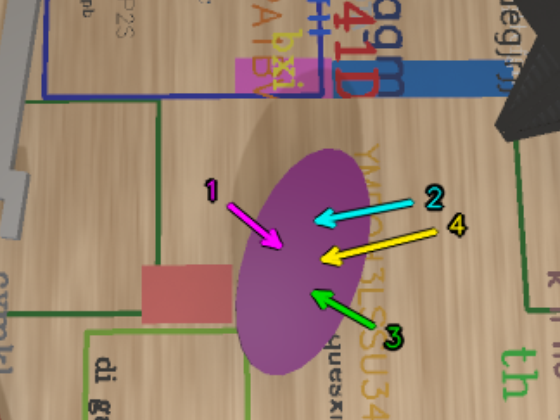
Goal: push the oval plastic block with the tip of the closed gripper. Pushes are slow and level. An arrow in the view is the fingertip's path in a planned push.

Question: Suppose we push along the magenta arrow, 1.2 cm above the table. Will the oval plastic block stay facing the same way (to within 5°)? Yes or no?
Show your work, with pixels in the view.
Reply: The push goes from (230, 206) to (278, 245).
In the view, it goes mostly right.
The center of mass is at (301, 262).
The push's line passes through the center of mass.
Pushing right, through the center of mass, slides it with almost no turn.
Answer: Yes
